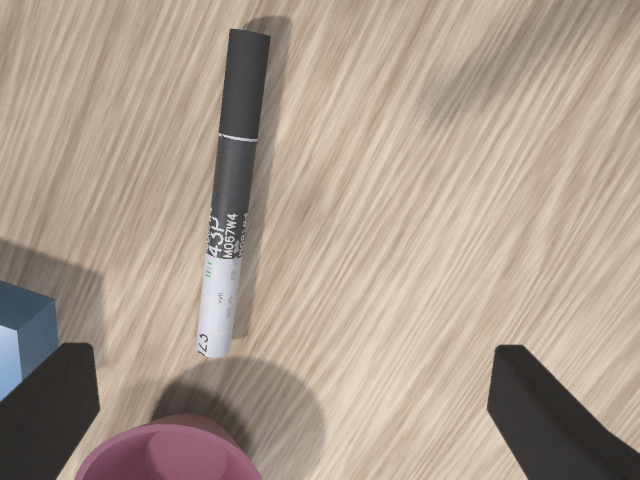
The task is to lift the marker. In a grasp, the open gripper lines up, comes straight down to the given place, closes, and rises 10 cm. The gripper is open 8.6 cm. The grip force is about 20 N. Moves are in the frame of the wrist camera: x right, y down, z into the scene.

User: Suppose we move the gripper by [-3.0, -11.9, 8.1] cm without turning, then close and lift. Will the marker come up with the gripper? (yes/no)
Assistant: no

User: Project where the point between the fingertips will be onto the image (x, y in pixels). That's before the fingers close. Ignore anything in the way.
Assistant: [228, 8]

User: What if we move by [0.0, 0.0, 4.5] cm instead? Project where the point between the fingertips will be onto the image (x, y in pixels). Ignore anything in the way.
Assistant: [303, 338]

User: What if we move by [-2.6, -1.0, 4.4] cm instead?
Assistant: [219, 307]
